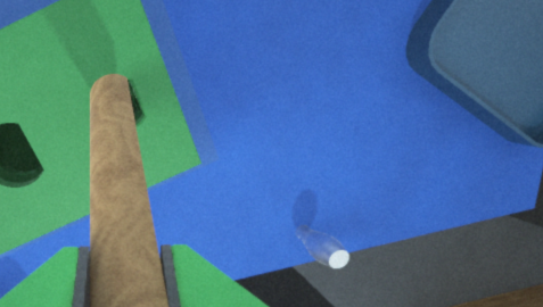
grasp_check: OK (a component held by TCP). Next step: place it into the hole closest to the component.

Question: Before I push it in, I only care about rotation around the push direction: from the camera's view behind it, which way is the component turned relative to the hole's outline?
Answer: Clockwise
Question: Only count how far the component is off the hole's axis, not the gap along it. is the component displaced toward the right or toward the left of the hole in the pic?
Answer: toward the left
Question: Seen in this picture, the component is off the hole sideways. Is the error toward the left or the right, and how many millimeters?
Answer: Toward the left, 4.6 mm
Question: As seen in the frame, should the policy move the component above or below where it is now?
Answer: Below
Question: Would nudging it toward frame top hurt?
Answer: Yes
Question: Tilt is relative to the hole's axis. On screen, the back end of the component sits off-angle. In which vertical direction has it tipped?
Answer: Down
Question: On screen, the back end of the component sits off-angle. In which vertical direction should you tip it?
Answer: Up
